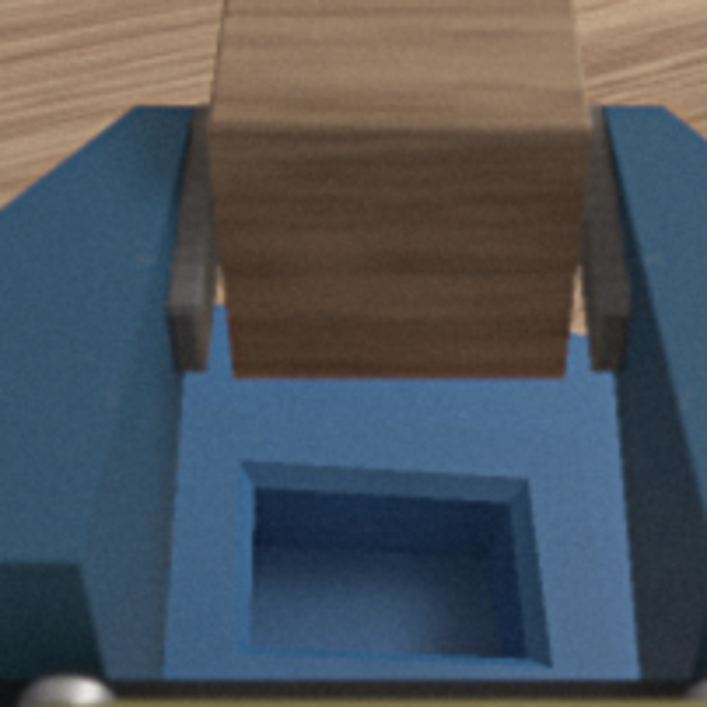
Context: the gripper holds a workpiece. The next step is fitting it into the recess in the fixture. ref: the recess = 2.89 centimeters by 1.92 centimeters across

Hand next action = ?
Tilt the workpiece's upper end 9° right and 2° away from the camera, pivoting on its bottom. Twist it 3° counterclockwise, as seen from its upper end. Move the workpiece 5.7 mm right and 1.7 mm away from the camera. Then push it straight in.
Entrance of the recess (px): [389, 560]
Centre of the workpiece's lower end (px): [399, 300]
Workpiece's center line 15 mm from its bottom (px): [399, 178]
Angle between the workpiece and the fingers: 90°
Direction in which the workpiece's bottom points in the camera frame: [0.00, 0.75, 0.66]
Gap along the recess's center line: 41.0 mm
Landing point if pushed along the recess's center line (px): [334, 559]
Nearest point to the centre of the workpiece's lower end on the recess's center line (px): [463, 303]
